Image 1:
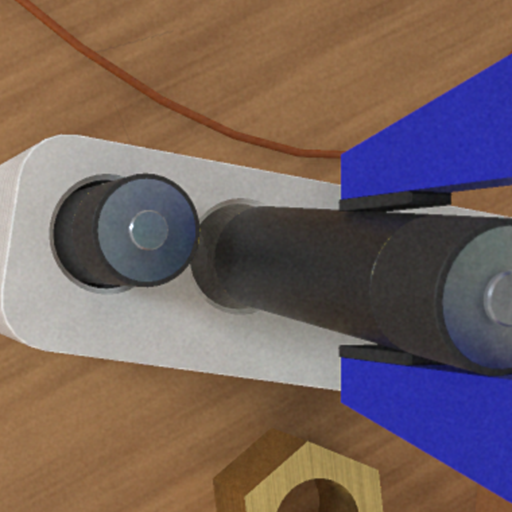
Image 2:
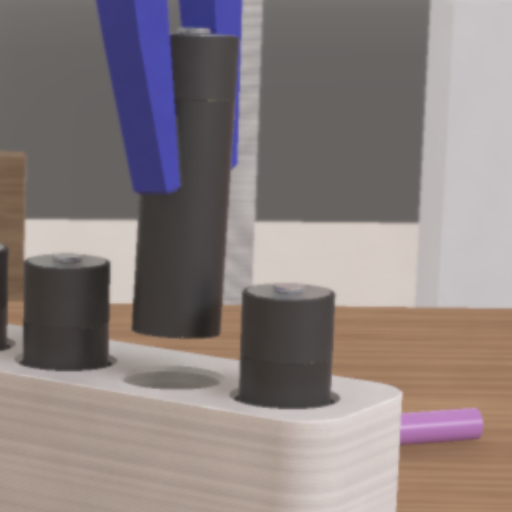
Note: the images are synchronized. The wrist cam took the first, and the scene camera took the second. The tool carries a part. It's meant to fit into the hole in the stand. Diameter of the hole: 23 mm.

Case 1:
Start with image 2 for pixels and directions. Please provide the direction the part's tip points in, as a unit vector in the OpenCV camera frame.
[-0.04, 0.98, 0.18]

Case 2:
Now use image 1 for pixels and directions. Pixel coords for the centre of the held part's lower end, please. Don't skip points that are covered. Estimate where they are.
[261, 257]

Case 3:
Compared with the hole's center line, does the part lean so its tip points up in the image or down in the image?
Up

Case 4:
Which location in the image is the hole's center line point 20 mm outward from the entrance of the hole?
[286, 255]

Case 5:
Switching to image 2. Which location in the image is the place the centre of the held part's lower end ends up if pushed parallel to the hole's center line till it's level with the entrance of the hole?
[174, 377]

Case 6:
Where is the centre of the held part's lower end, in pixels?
[175, 333]

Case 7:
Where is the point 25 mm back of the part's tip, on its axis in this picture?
[182, 227]

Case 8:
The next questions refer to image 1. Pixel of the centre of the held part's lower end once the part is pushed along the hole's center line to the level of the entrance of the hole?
[238, 257]

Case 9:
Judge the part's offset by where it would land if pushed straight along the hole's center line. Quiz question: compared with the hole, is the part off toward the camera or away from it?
Toward it

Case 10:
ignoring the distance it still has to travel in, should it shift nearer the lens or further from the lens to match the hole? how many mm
further from the lens, 0.7 mm

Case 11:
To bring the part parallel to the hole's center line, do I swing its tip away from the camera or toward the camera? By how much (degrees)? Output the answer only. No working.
0 deg

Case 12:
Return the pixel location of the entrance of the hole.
[241, 256]

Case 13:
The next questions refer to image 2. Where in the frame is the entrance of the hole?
[171, 377]

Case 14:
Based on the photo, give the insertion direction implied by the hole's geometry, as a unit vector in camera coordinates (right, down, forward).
[0.01, 0.97, 0.25]

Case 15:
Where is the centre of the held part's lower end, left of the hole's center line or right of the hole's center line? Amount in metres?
0.0007 m right

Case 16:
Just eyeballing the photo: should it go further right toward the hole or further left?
It should go further left.
